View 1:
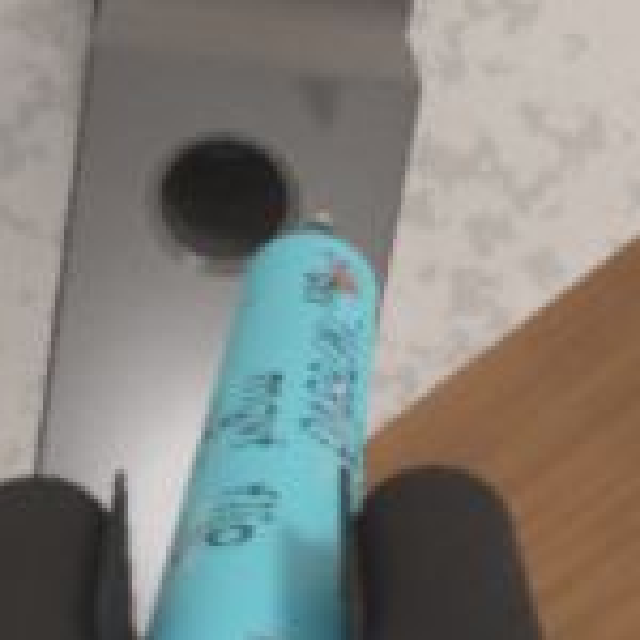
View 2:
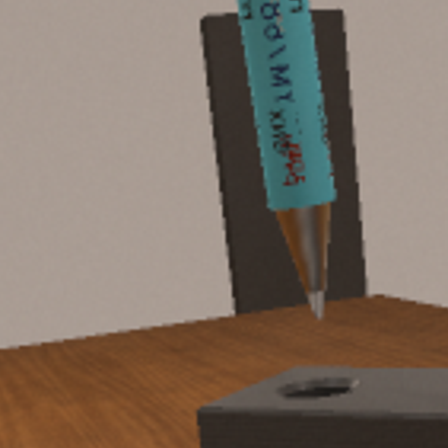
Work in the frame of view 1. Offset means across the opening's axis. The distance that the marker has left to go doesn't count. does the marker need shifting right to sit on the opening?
no
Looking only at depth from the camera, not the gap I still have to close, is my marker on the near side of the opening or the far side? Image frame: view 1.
It's on the near side.
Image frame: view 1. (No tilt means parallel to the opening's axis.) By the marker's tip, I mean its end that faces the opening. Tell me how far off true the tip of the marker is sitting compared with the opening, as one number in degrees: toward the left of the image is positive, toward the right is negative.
-5°
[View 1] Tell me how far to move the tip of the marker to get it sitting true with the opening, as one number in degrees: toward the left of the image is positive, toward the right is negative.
5°
